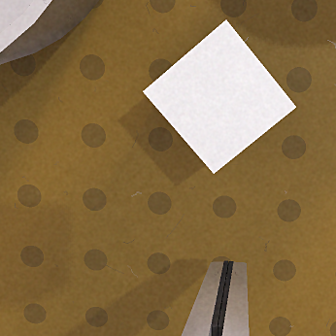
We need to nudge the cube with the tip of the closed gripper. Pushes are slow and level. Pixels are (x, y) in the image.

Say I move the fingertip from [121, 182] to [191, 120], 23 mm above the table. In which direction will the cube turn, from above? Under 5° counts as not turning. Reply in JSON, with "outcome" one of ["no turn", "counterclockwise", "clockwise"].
{"outcome": "no turn"}
